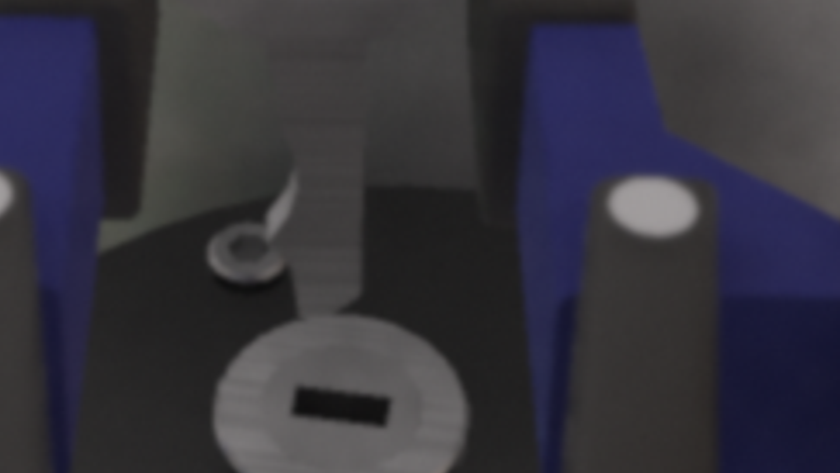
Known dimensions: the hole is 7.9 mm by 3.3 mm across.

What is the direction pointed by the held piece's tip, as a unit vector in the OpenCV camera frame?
[0.00, 0.70, 0.72]
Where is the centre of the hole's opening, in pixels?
(341, 406)
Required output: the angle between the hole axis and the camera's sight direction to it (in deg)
40°
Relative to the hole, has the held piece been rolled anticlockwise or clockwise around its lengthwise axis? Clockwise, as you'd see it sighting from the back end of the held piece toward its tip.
anticlockwise
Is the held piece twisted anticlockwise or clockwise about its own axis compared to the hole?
anticlockwise
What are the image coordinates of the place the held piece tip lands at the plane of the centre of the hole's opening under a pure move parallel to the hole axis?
(312, 403)
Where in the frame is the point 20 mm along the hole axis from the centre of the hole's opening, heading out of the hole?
(344, 232)
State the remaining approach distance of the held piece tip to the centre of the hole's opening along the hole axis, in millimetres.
11.7 mm
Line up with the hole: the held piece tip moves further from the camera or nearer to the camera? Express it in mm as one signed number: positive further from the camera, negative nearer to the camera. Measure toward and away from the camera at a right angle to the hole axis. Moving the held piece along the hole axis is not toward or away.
-0.3
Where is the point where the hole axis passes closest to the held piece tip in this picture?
(343, 307)
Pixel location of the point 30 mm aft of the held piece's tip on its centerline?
(314, 46)
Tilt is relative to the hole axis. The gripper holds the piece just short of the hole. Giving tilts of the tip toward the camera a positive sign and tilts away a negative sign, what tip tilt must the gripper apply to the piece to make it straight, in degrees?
+6°
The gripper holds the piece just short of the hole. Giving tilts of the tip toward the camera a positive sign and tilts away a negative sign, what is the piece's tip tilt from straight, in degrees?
-6°
